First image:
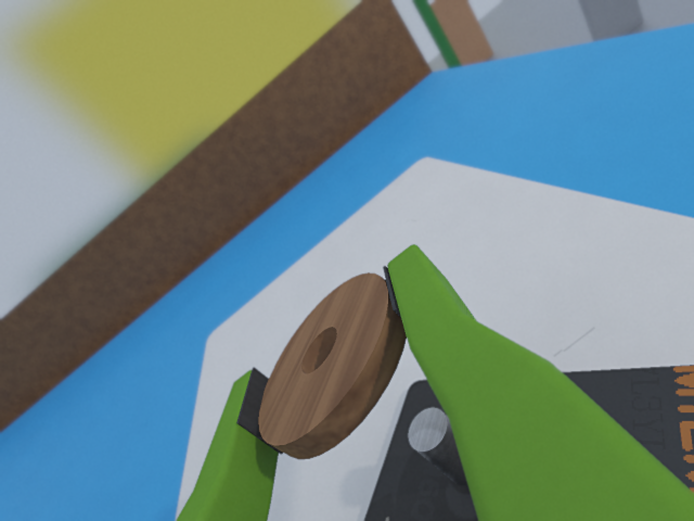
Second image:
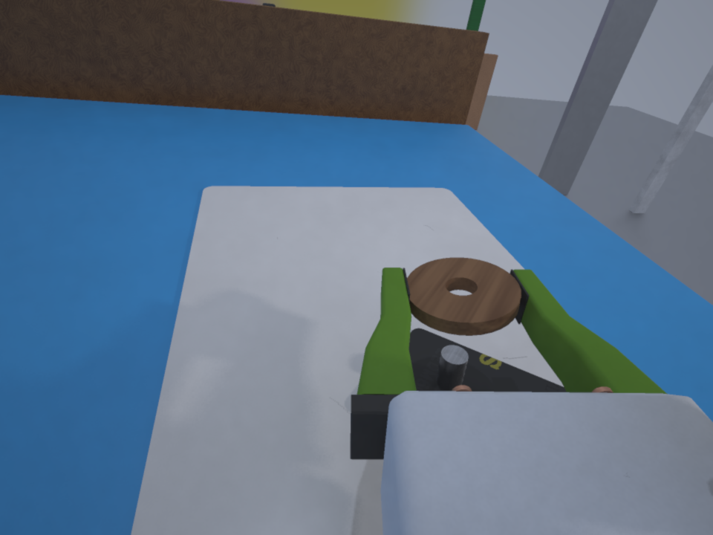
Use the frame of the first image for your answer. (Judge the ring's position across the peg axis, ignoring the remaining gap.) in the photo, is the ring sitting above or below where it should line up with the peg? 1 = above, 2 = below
2

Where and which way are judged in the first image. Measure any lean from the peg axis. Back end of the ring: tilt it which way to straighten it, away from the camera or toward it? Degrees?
Toward the camera, 3°

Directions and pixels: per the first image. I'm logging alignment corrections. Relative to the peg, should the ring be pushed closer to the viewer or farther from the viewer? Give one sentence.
It should be pushed closer to the viewer.

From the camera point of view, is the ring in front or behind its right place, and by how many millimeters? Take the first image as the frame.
Behind, 1.2 mm

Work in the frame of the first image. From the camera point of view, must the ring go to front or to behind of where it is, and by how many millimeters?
To front, 1.2 mm

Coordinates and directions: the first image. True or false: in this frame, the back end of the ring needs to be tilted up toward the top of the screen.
True

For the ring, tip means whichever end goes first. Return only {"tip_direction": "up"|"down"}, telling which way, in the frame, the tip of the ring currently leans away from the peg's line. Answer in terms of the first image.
{"tip_direction": "up"}
